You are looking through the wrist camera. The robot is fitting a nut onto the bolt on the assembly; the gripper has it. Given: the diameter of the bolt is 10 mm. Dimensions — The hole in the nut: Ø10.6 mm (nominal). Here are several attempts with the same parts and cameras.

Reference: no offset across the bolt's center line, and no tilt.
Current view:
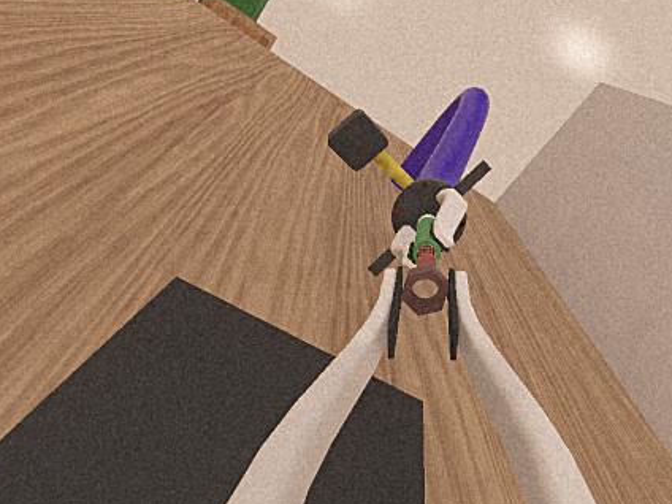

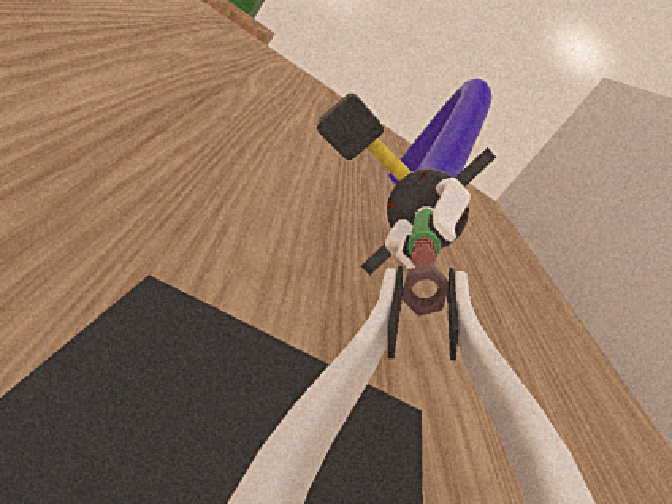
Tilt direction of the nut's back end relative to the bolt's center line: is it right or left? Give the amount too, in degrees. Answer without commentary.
3° right

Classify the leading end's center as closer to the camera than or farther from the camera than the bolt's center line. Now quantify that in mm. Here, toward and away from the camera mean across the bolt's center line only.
9 mm farther
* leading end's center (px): (424, 285)

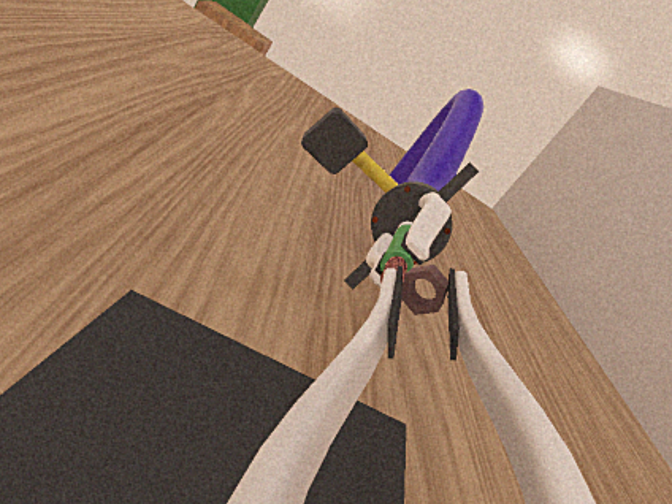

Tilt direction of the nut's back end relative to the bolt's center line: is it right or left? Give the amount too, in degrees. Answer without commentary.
15° left
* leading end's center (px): (427, 285)

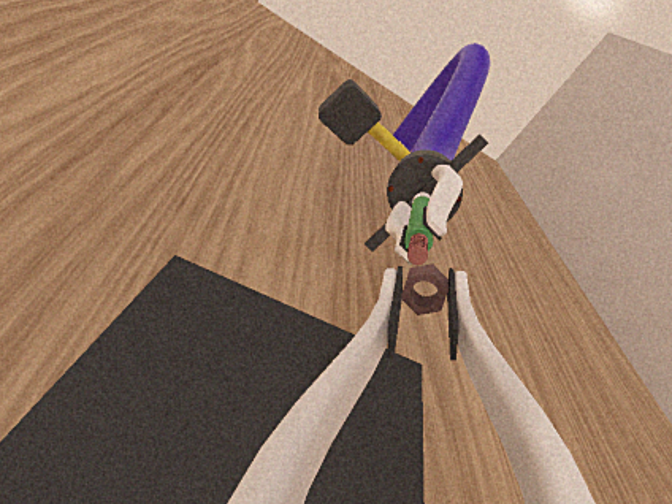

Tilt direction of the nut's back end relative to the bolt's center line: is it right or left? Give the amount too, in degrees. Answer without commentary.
4° left

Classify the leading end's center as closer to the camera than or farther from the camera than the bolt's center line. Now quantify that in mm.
0 mm
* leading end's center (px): (426, 283)

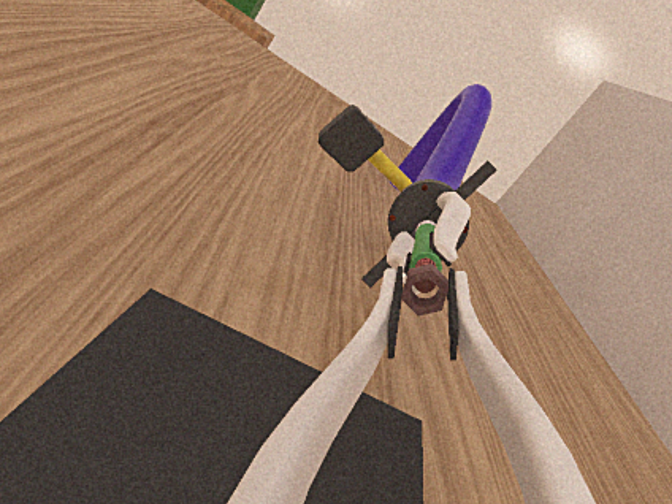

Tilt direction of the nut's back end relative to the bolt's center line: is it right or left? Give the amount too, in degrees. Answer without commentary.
0°

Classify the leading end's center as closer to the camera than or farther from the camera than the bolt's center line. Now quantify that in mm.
0 mm
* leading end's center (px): (425, 285)

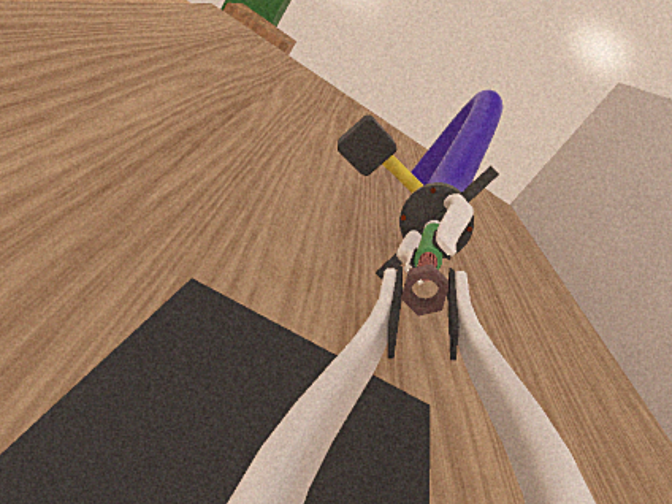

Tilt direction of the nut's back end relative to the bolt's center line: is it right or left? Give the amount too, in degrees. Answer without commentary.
3° right

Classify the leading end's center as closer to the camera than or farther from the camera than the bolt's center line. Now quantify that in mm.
4 mm closer
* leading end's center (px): (425, 285)

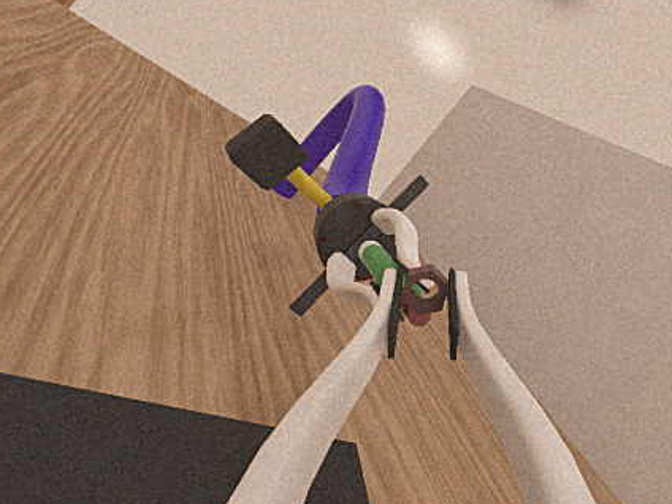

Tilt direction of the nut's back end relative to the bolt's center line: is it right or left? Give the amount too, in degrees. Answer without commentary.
21° left

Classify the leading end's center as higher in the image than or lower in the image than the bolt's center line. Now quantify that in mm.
14 mm higher
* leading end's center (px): (425, 285)

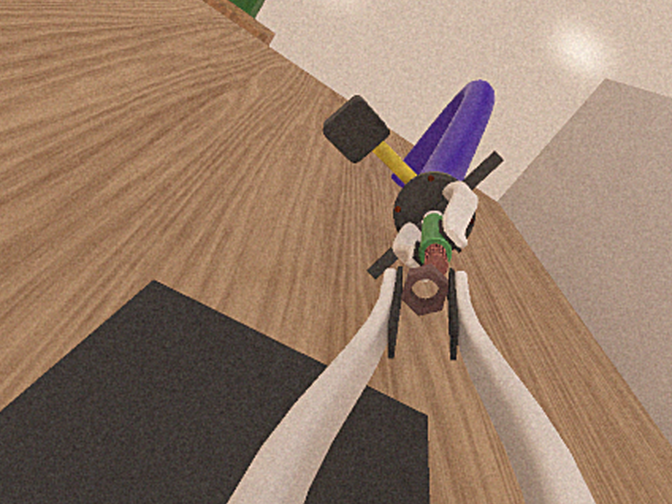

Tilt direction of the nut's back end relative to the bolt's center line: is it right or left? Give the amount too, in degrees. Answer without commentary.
0°

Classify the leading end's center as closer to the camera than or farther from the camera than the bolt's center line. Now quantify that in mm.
7 mm farther
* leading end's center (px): (425, 285)
